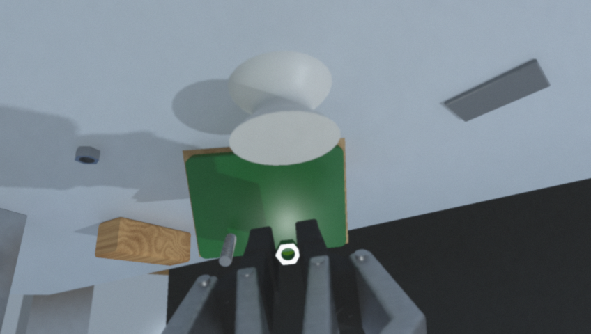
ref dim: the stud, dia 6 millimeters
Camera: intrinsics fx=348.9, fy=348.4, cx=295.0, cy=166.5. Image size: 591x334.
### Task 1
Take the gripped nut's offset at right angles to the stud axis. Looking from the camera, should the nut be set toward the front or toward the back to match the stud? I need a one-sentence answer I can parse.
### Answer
It should be set toward the back.
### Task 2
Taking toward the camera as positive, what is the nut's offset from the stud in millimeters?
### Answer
10.3 mm
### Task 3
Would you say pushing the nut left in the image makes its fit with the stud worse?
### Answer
No
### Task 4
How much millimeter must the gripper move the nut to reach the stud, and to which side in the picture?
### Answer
28.4 mm to the left
